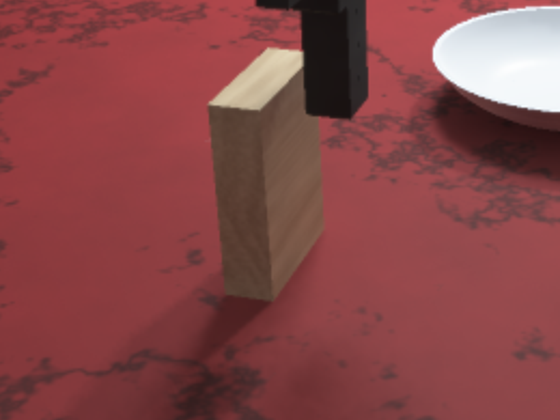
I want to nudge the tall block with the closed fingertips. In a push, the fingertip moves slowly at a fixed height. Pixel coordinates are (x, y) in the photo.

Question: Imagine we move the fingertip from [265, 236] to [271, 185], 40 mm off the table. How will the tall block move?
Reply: It slides along with almost no turn.
